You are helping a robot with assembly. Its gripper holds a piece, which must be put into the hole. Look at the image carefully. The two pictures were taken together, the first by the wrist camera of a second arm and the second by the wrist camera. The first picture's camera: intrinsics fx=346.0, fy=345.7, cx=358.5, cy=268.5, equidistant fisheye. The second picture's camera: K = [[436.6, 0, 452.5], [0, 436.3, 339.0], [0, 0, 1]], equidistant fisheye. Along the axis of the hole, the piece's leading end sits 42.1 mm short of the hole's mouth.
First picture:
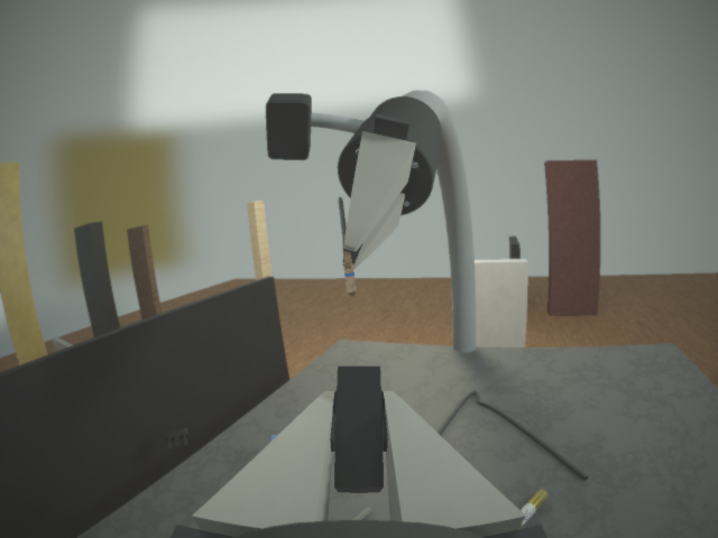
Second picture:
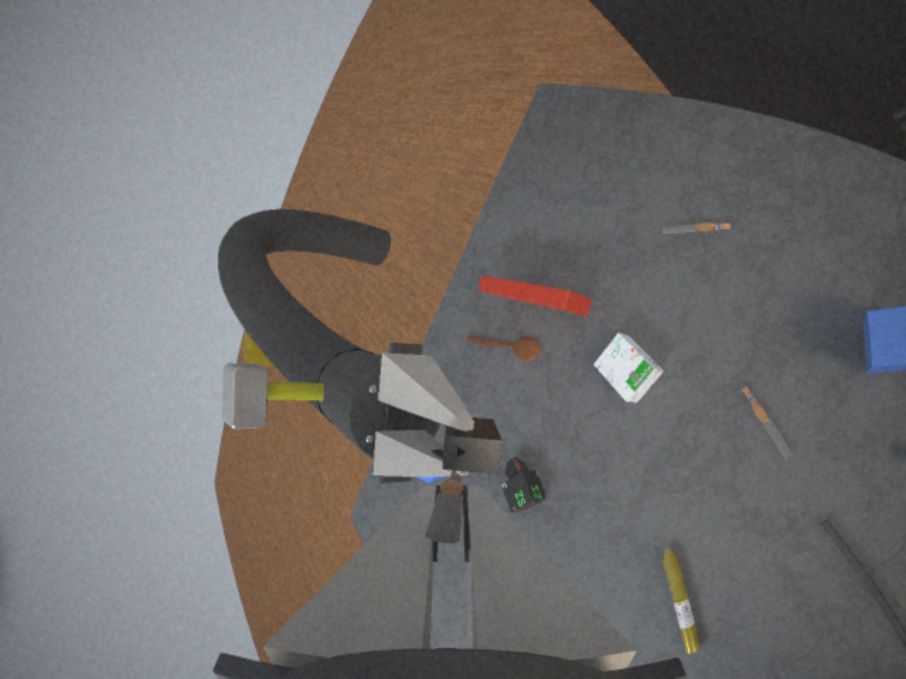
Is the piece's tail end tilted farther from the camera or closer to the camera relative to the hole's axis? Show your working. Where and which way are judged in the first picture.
Tip at (352, 293)
50 mm back along its center line: (343, 224)
If it were straight, that would be at (353, 227)
The difference has a component of 3.5 px closer to the camera
At about 1.26 px/mm, that's 3.5 / 1.26 = 2.8 mm
Its tail end leans asin(2.8 / 50) = 3° that way, so its tip points farther from the camera
Final answer: closer

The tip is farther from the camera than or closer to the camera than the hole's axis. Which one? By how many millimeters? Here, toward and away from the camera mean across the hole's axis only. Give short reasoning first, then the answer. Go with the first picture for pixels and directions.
The first picture: tip at (352, 293), hole at (356, 373)
The second picture: tip at (454, 475), hole at (460, 452)
Let g be the gap along the axis, d the offset away from the first picture's camera, and s the offset to the right in the first picture
s ≈ -2.4 mm
In the first picture it looks 39.6 mm out along the axis: 0.91 g - 0.41 d = 39.6
In the second picture it looks -2.6 mm across the axis (right is positive): 0.99 d - 0.14 s = -2.6
Solving: g = 42.2 mm, d = -3.0 mm
Final answer: 3.0 mm closer

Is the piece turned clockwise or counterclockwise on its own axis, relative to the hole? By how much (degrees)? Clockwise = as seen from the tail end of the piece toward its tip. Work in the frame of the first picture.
Can't tell exactly from this view: probably between 8° clockwise and 25° counterclockwise. I'd look again from closer, or from another side.

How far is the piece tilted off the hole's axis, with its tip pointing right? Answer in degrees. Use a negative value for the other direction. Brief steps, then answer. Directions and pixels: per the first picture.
Tip at (352, 293)
50 mm back along its center line: (343, 224)
If it were straight, that would be at (353, 227)
The difference has a component of 9.7 px left
At about 1.68 px/mm, that's 9.7 / 1.68 = 5.8 mm
Its tail end leans asin(5.8 / 50) = 7° that way, so its tip points right
Final answer: +7

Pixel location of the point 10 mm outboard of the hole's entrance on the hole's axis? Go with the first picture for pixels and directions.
(356, 353)

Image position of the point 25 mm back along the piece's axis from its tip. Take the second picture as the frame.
(451, 490)

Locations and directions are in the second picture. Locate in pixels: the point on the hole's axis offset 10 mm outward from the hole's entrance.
(460, 458)

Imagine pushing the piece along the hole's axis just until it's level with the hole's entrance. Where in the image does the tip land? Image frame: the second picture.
(454, 447)

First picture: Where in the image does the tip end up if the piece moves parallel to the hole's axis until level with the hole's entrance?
(350, 370)
